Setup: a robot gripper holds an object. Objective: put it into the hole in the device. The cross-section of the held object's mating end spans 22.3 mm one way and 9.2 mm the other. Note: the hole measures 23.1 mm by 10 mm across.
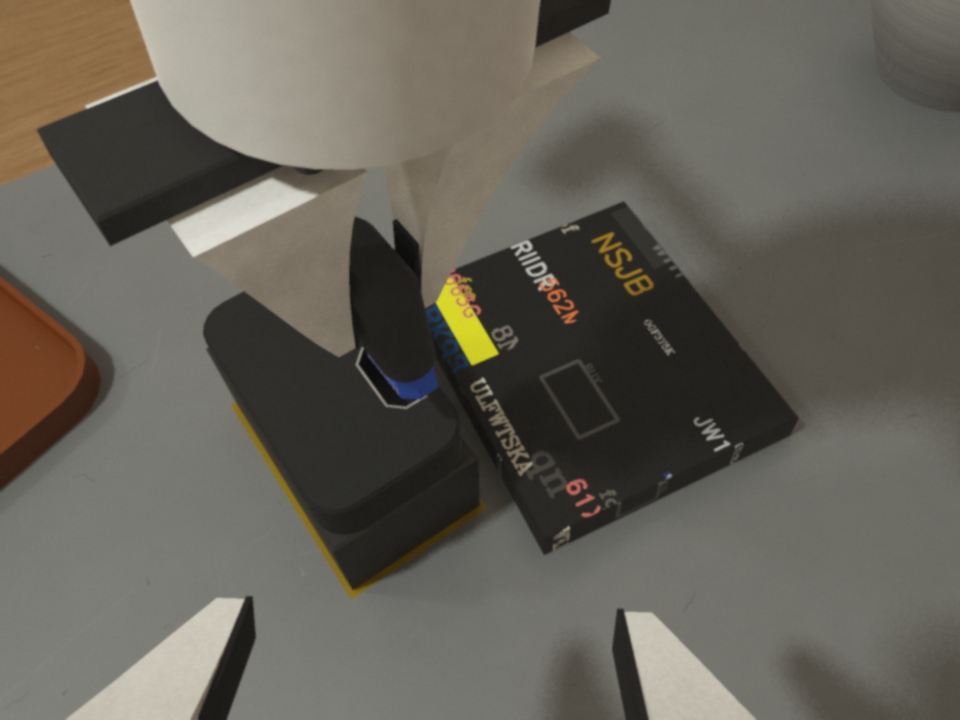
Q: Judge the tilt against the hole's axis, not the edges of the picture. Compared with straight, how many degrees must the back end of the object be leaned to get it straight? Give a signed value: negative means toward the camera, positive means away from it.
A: +2°
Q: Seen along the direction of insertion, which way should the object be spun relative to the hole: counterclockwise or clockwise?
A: It should be spun clockwise.
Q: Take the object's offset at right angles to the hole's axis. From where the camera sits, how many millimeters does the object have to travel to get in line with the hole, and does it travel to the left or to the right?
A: 3.6 mm, to the left
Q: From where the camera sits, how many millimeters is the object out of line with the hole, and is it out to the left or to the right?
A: 3.6 mm, to the right
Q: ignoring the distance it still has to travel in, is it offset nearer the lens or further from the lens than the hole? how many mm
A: nearer the lens, 10.3 mm
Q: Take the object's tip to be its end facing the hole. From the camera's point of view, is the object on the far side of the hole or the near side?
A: The near side
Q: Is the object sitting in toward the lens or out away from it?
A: in
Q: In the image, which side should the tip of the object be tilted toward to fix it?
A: Left
